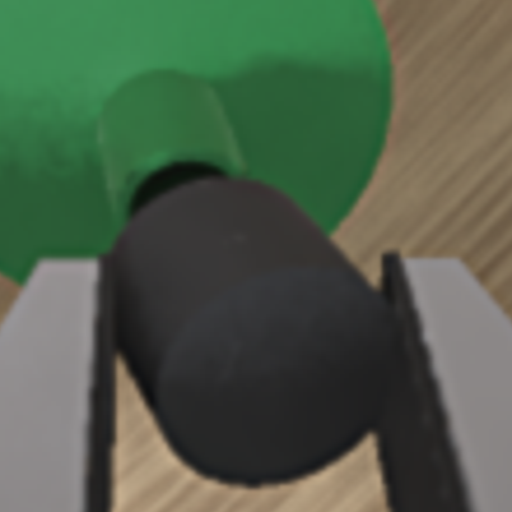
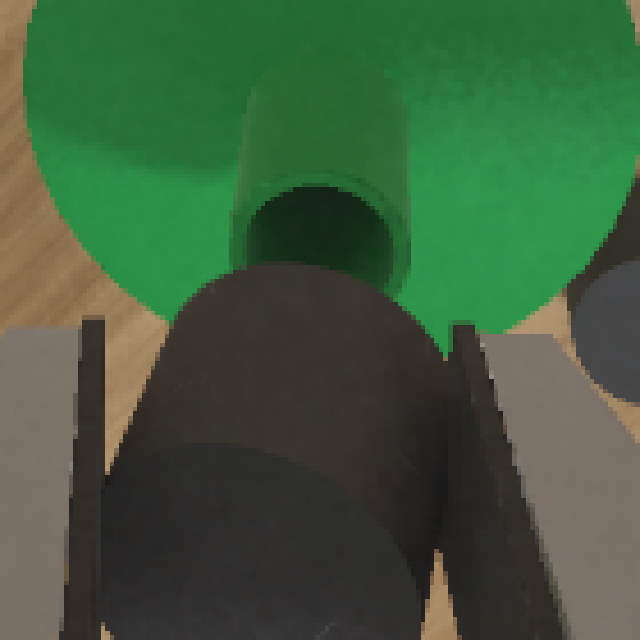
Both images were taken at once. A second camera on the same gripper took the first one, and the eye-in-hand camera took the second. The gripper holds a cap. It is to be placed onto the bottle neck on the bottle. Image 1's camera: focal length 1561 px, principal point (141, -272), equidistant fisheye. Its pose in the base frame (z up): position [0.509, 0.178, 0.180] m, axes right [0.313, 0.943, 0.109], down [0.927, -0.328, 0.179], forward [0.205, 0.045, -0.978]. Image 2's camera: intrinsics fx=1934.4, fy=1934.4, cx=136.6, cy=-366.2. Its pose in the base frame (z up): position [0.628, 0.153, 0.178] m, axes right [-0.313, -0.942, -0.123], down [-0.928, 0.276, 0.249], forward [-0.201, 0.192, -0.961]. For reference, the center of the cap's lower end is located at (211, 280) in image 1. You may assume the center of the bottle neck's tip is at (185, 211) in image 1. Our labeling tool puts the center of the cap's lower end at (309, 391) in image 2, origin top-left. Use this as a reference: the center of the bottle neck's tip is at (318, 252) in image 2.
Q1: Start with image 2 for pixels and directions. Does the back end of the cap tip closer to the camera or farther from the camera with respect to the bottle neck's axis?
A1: farther
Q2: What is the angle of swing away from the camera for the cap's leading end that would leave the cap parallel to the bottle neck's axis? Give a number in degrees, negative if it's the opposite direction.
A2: 3
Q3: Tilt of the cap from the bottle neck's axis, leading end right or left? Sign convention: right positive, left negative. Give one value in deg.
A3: 9
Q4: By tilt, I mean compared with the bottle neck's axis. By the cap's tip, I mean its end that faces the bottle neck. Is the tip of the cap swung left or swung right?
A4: It's swung right.
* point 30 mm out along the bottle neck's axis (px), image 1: (254, 442)
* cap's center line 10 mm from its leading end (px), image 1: (259, 348)
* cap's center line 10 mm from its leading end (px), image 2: (268, 525)
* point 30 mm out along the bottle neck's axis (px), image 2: (296, 632)
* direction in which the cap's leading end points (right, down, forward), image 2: [0.28, -0.29, 0.92]
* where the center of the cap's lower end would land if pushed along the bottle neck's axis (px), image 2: (316, 265)
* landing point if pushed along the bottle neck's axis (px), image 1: (187, 201)
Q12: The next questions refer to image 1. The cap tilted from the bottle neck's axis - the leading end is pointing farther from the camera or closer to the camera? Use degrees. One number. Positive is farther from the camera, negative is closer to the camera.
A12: 0
